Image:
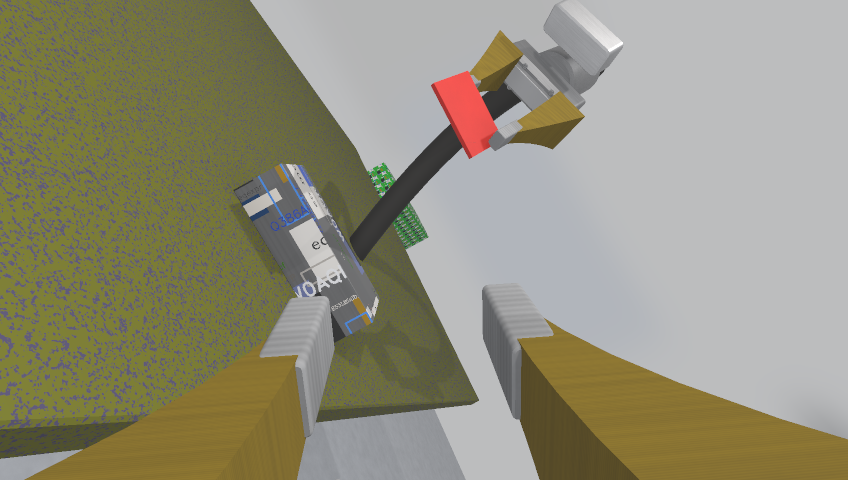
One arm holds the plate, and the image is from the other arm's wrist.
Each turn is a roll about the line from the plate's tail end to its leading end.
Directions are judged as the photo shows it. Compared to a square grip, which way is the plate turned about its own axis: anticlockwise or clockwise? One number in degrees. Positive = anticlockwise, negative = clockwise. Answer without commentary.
-19

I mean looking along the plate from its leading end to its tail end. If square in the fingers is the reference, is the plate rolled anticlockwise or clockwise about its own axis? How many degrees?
Clockwise, 19 degrees

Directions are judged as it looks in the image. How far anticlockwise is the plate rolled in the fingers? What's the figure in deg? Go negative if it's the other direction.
-19
